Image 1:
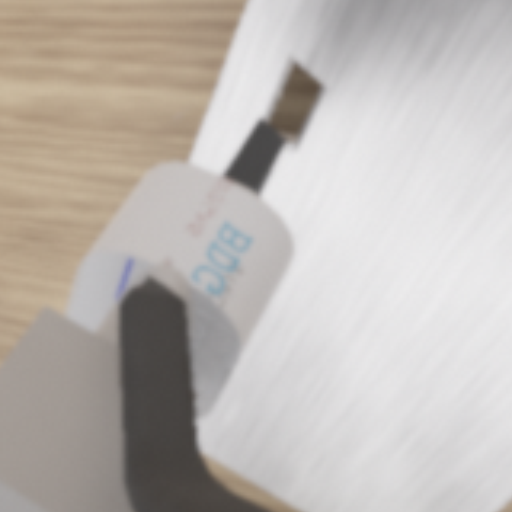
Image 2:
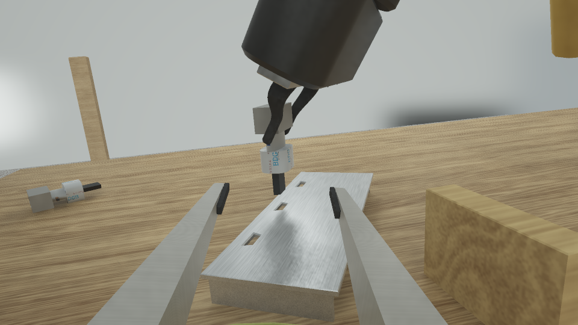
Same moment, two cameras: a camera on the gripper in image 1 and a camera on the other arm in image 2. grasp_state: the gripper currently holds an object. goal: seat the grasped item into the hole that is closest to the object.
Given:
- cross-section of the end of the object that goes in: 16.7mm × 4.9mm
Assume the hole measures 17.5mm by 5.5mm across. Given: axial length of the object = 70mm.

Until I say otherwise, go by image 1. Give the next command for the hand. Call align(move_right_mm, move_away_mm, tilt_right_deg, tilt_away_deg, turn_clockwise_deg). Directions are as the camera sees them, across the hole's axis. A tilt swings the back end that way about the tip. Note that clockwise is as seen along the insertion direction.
align(0.0, 0.0, 0, 0, 0)
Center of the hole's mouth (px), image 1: (290, 111)
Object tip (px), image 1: (259, 160)
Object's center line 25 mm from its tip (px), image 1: (186, 276)
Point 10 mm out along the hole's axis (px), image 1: (266, 150)
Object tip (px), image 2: (280, 191)
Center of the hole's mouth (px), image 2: (281, 206)
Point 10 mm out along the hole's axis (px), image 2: (280, 194)
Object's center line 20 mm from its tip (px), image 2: (278, 168)
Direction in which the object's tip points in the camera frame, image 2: [0.07, 0.97, 0.24]
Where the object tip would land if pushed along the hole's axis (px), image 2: (281, 206)
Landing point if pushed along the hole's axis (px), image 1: (290, 111)
